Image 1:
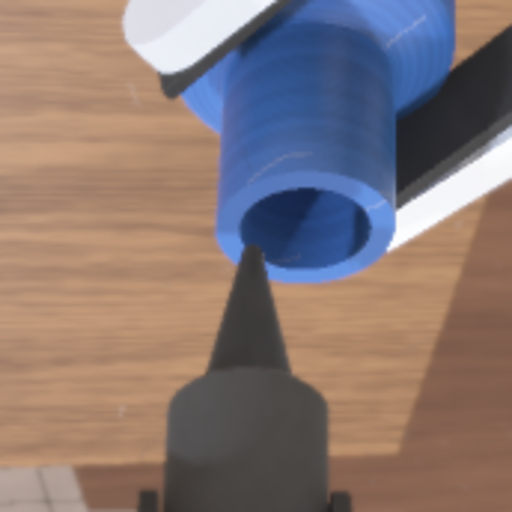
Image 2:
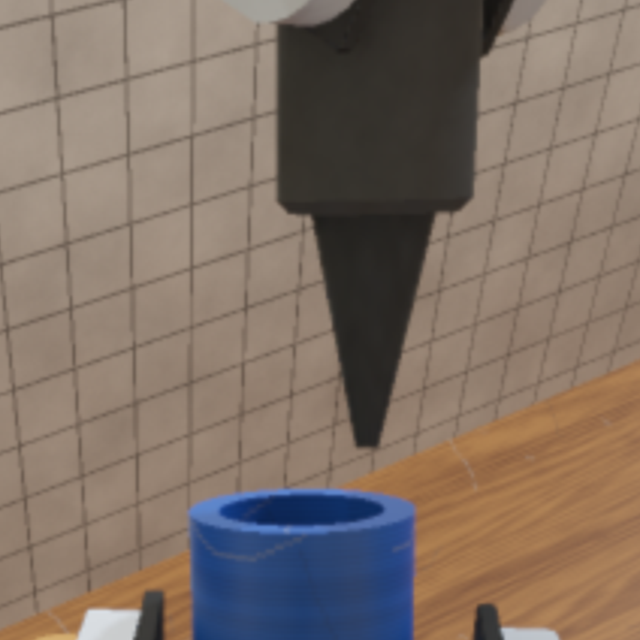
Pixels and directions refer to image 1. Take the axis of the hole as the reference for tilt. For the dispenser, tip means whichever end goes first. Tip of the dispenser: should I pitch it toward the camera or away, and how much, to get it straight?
Toward, 2°
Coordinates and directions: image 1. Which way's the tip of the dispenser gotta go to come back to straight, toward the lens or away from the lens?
Toward
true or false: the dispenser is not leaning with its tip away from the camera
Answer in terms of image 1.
false
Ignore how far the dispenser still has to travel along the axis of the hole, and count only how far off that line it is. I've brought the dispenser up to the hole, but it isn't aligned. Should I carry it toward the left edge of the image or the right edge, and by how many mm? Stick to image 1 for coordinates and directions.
The right edge, 5 mm
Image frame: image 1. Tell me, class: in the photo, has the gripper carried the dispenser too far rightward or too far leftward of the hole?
It has carried it too far leftward.
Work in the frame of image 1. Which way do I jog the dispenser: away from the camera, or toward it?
away
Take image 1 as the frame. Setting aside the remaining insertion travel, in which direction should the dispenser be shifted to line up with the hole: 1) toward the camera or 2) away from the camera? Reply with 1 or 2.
2
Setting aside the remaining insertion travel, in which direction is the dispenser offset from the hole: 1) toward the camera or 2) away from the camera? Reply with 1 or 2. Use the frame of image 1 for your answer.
1
